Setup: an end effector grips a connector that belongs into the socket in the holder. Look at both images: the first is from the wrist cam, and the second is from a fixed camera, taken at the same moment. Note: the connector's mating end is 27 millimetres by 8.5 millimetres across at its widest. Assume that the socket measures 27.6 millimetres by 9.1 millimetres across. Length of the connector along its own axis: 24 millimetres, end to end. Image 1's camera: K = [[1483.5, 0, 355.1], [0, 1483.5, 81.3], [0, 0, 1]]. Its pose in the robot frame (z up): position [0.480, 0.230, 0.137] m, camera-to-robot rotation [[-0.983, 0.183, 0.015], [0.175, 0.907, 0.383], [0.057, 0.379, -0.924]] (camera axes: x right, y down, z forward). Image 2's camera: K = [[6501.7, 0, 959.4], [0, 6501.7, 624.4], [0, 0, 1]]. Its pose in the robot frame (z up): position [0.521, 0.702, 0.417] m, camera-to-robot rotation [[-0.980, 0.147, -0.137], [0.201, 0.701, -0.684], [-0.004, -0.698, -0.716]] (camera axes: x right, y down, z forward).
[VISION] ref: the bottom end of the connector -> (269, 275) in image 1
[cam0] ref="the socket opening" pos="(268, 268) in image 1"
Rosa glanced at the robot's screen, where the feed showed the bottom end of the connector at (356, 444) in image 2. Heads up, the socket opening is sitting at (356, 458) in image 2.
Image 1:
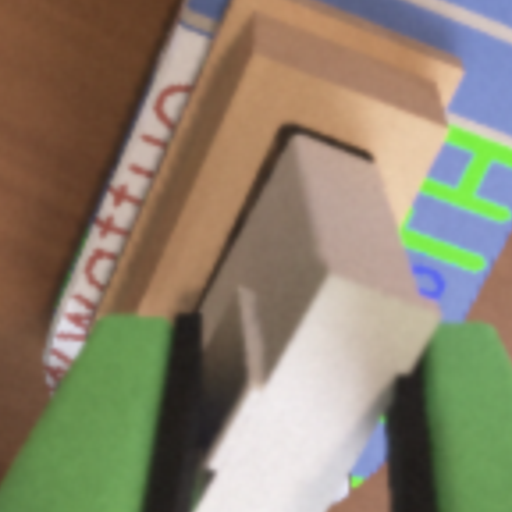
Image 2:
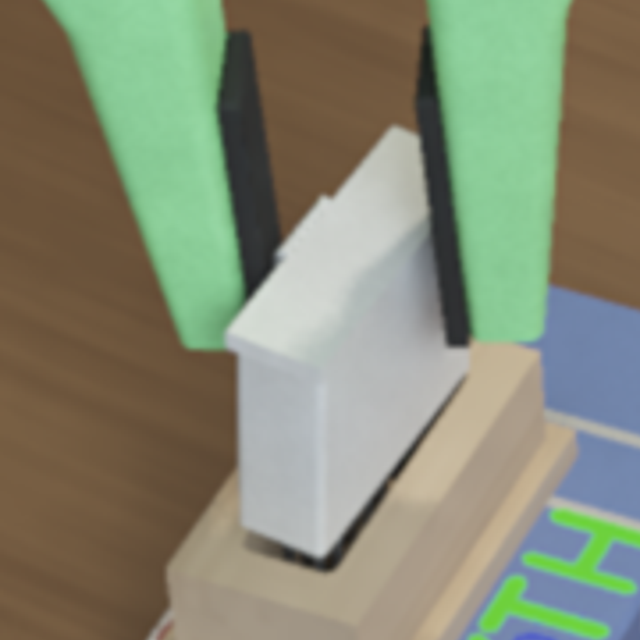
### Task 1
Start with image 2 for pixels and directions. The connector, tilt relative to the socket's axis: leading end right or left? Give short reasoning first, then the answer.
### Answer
Leading end at (356, 444)
20 mm back along its center line: (357, 280)
If it were straight, that would be at (339, 274)
The difference has a component of 17.5 px right
At about 11.85 px/mm, that's 17.5 / 11.85 = 1.5 mm
Its rear end leans asin(1.5 / 20) = 4° that way, so its leading end points left
Answer: Left
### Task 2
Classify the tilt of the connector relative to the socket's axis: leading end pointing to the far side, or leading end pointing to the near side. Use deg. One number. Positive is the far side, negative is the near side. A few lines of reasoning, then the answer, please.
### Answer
Leading end at (356, 444)
20 mm back along its center line: (357, 280)
If it were straight, that would be at (339, 274)
The difference has a component of 7.1 px to the near side
At about 7.98 px/mm, that's 7.1 / 7.98 = 0.9 mm
Its rear end leans asin(0.9 / 20) = 3° that way, so its leading end points to the far side
Answer: +3
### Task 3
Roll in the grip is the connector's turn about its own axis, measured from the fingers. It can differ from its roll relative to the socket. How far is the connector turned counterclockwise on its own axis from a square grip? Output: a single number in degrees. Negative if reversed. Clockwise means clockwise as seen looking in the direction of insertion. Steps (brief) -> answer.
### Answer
Across its leading end, its midline runs from (313, 426) to (399, 461)
Square in the fingers, that would run from (307, 441) to (405, 447)
So it's rolled about 25° clockwise
Answer: -25
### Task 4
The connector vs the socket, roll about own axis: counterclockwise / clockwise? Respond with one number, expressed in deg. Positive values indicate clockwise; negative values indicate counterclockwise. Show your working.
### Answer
Across its leading end, its midline runs from (313, 426) to (399, 461)
Matched to the socket, that would run from (312, 428) to (400, 460)
So it's rolled about 3° clockwise
Answer: +3
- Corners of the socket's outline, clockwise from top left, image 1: (282, 118), (379, 155), (256, 406), (163, 375)
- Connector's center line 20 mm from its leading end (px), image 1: (291, 415)
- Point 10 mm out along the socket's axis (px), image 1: (268, 328)
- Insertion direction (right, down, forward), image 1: [-0.06, -0.38, 0.92]
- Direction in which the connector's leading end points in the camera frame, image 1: [-0.13, -0.41, 0.90]
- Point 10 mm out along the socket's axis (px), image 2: (348, 374)
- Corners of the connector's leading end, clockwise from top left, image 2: (388, 331), (473, 365), (322, 561), (235, 525)
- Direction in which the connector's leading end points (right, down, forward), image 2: [-0.08, 0.67, 0.74]
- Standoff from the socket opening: 1.5 mm
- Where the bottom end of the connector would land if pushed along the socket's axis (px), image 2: (357, 456)
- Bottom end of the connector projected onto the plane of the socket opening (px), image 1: (269, 266)
